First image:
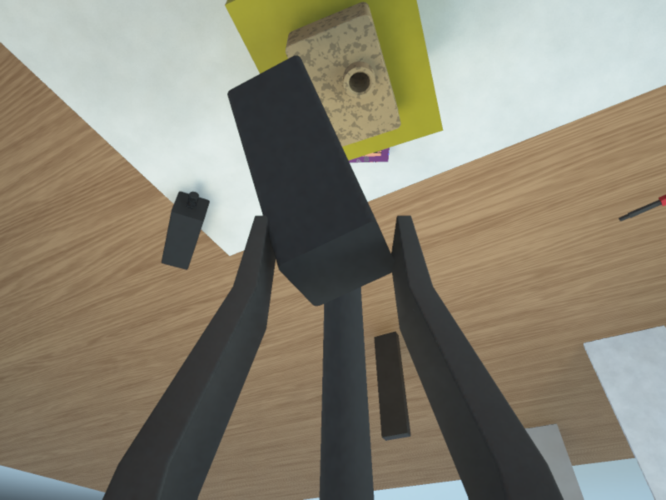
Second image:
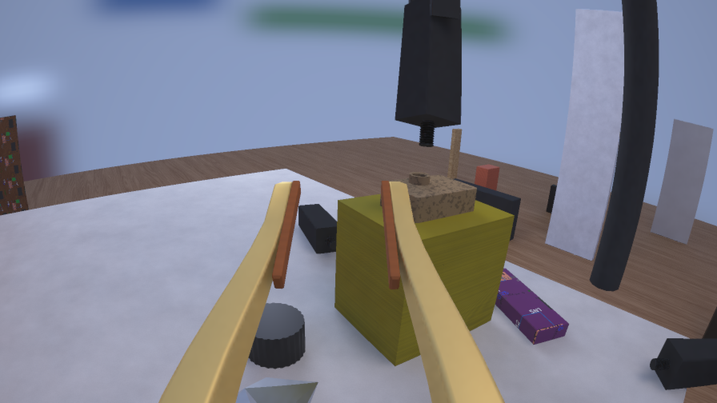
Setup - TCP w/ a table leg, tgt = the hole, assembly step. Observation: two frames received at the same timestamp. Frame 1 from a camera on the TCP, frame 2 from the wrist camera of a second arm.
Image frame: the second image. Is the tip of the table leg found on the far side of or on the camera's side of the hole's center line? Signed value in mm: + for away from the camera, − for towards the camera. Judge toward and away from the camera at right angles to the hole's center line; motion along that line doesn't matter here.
-42.3

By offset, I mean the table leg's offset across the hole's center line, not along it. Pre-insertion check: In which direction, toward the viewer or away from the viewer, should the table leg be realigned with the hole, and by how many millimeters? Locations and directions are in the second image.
Away from the viewer, 42.3 mm

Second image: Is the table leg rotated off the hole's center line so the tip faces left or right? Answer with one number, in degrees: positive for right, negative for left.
1

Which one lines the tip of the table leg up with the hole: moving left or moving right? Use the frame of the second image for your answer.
Left

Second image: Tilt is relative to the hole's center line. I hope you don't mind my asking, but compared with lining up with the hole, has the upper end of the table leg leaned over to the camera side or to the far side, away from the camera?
Far side
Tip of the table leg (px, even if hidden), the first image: (271, 84)
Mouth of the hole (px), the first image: (359, 83)
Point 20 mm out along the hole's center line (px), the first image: (361, 102)
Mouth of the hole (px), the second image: (419, 174)
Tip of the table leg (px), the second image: (426, 145)
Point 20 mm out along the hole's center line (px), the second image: (422, 148)
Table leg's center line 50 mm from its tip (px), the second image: (430, 72)
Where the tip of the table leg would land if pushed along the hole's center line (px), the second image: (422, 189)
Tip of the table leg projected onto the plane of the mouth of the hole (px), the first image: (277, 56)
